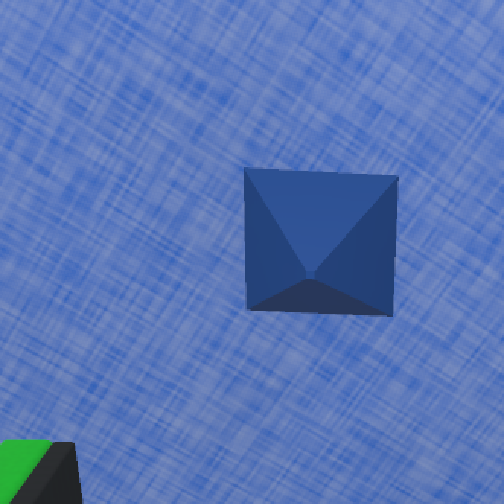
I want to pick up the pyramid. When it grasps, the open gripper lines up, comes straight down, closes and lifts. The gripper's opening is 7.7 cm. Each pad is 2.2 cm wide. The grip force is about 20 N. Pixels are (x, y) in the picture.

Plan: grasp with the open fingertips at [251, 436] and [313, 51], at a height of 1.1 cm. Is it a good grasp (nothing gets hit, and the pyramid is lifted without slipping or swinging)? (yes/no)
no
